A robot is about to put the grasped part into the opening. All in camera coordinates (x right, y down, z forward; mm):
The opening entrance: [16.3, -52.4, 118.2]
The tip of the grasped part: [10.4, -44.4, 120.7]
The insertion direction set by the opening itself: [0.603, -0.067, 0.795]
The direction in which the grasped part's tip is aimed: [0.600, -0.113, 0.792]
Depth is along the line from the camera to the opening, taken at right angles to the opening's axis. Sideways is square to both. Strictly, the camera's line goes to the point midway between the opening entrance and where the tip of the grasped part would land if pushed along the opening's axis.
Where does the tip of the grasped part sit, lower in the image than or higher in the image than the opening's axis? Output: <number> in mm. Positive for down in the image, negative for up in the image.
+10

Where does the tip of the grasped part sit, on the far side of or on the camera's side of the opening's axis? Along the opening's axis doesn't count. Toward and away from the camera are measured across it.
far side

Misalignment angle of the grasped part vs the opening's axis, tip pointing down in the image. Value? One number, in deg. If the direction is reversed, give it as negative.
-2
